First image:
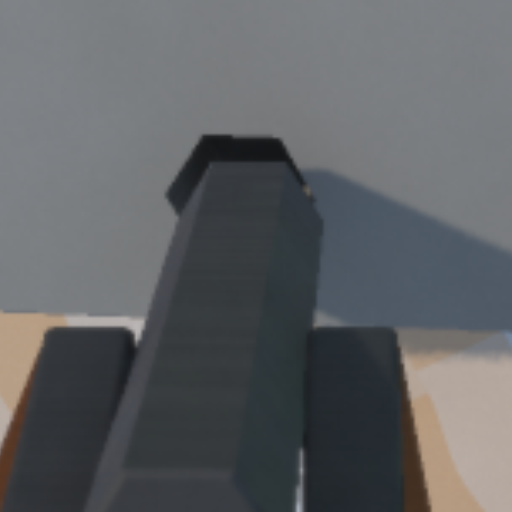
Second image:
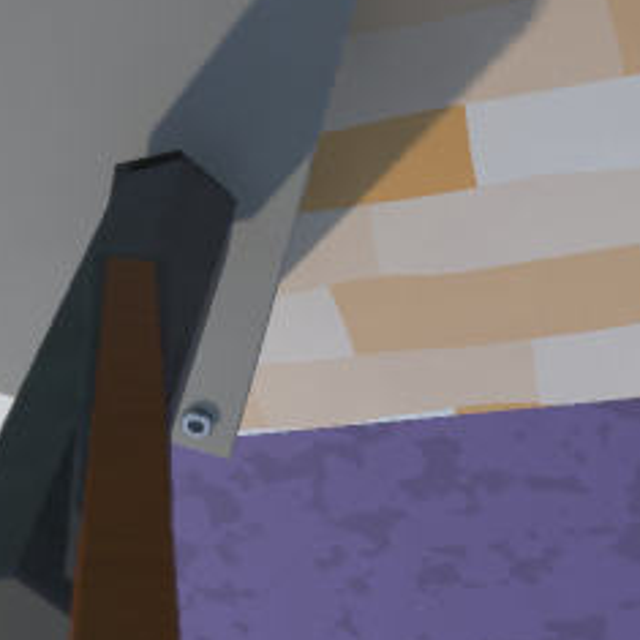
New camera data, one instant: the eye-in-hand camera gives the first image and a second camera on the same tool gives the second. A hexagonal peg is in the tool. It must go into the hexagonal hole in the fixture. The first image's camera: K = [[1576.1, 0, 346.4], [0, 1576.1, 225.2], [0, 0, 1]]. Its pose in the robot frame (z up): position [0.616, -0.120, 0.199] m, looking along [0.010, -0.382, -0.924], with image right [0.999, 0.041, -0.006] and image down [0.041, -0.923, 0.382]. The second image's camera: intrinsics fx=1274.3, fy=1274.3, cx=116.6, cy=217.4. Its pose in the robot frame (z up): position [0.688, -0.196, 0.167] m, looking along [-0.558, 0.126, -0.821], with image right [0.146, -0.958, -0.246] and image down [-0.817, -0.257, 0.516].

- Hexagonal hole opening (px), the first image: [240, 197]
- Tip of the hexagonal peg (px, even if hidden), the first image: [250, 219]
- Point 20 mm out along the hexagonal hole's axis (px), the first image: [226, 273]
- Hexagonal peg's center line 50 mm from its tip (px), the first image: [200, 465]
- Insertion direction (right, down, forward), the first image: [0.01, -0.38, 0.92]
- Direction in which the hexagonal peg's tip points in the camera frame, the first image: [0.02, -0.38, 0.92]
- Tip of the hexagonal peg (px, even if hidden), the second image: [176, 213]
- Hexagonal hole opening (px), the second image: [167, 207]
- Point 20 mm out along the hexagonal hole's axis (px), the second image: [127, 304]
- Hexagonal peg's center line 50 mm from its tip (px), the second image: [53, 525]
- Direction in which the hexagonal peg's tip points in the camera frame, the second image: [0.25, -0.53, 0.81]
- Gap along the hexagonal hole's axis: 3 mm
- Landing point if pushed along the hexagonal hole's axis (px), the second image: [180, 201]
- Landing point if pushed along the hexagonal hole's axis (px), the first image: [252, 210]
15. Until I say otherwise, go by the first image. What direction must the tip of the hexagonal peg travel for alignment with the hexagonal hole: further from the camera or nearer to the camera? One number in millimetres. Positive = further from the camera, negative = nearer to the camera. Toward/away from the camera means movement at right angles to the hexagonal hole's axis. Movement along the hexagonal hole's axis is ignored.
-1
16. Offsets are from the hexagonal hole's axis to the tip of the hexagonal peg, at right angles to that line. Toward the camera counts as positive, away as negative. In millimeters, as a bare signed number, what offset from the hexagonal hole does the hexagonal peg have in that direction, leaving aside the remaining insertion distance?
-1
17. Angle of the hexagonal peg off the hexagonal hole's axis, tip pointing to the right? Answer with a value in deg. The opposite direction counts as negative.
+1
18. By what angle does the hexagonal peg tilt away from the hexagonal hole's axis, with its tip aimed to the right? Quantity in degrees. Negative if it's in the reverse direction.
+1
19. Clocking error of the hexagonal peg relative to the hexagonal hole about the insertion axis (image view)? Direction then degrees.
CCW 2 deg
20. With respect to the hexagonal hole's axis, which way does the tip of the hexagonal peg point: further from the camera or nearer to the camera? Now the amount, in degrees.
0°
